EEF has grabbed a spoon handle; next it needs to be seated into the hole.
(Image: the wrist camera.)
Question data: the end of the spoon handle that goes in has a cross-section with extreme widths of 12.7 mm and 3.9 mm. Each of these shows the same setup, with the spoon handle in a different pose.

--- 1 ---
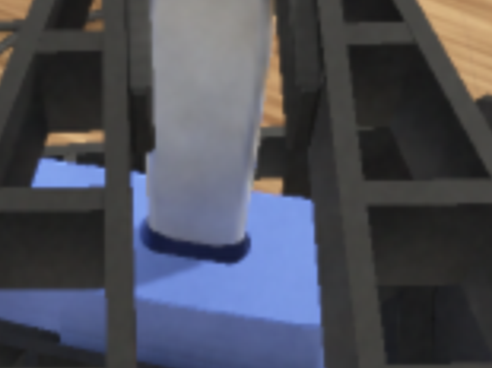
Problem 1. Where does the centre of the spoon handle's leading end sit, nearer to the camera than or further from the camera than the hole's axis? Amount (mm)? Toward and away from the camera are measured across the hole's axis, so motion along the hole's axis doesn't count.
0.2 mm further
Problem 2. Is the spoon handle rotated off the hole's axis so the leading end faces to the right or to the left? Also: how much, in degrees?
0°
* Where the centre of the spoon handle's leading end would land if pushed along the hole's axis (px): (195, 235)

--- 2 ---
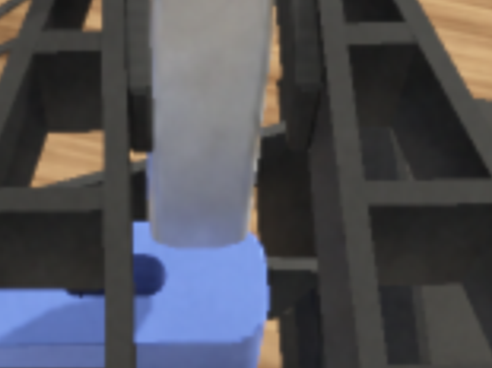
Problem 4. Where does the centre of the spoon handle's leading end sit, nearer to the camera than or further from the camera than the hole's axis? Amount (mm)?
1.4 mm further
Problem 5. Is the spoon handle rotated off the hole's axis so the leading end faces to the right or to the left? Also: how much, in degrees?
0°
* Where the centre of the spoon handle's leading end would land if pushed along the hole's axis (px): (197, 264)

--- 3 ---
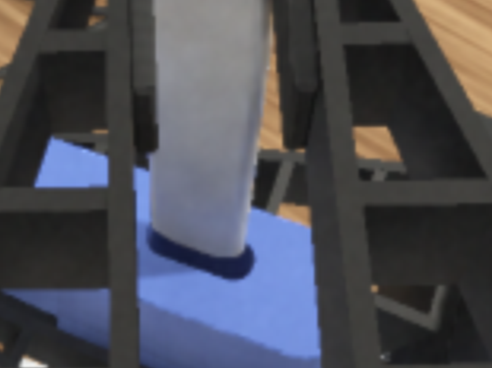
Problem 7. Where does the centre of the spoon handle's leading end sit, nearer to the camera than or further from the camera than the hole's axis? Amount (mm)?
0.7 mm further
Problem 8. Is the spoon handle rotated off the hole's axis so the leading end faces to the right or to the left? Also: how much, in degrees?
0°
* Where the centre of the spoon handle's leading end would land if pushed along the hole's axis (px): (197, 241)

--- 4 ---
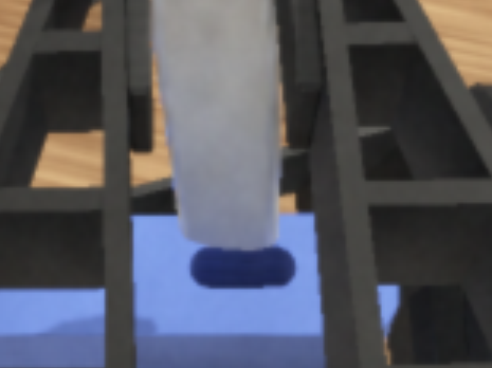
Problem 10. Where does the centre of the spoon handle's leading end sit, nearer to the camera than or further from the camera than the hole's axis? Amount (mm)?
0.9 mm nearer
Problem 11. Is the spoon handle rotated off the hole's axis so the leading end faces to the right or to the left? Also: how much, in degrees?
2° right
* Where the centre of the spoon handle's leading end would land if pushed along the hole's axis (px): (228, 272)

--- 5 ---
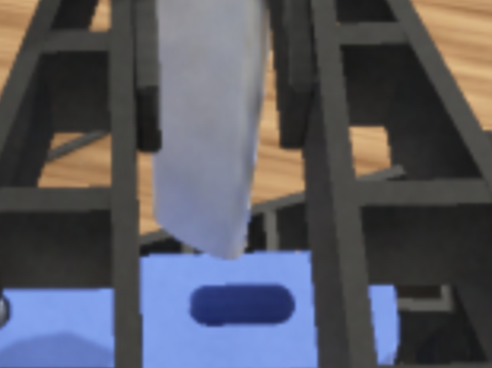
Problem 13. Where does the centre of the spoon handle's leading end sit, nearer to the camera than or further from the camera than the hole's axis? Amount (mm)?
2.8 mm further
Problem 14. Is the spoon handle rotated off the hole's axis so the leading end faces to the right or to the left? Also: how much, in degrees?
2° left
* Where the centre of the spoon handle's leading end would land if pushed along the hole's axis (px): (201, 286)
